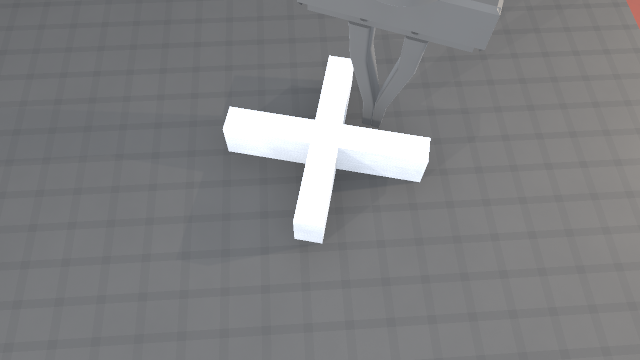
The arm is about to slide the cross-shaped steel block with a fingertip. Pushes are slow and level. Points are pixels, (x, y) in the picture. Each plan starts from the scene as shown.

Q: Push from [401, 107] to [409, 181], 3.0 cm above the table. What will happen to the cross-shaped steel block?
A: It slides, and turns clockwise by about 30° (seen from above).

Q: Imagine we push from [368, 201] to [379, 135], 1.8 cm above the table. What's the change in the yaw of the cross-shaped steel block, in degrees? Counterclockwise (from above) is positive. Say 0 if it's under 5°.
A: 24

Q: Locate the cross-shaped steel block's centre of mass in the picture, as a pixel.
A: [325, 144]

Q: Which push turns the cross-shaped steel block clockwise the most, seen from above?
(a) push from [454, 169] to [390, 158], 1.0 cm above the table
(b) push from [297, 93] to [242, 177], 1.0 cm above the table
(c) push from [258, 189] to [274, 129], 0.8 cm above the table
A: (c)

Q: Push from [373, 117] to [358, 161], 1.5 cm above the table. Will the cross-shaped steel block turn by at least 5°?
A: Yes.

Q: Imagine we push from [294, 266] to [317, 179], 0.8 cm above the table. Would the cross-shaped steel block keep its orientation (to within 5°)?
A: Yes

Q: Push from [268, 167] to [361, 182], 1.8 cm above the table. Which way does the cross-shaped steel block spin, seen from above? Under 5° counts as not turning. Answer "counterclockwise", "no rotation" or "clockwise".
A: counterclockwise

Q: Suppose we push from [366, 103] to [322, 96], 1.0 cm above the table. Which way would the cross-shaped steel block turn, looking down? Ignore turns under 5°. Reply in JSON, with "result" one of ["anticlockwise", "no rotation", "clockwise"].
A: {"result": "anticlockwise"}

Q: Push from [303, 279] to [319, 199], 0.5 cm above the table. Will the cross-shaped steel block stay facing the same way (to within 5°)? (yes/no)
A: yes

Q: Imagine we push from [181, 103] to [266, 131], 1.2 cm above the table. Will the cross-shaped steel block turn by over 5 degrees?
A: No

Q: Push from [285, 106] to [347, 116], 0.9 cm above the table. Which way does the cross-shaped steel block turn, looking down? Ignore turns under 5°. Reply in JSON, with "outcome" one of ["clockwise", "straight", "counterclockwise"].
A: {"outcome": "clockwise"}

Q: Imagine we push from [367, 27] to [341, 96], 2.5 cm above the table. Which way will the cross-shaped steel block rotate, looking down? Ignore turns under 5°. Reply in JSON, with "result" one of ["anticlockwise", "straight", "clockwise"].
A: {"result": "straight"}

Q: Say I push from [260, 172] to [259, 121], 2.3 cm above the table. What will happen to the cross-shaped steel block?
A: It slides, and turns clockwise by about 20° (seen from above).

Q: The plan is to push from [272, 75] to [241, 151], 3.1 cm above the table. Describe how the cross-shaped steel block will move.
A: It slides, and turns counterclockwise by about 25° (seen from above).

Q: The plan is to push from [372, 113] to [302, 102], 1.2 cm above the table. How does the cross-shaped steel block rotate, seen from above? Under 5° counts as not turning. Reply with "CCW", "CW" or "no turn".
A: CCW

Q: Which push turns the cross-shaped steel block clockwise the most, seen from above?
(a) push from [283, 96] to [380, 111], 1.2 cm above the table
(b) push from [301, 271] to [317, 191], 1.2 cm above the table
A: (a)
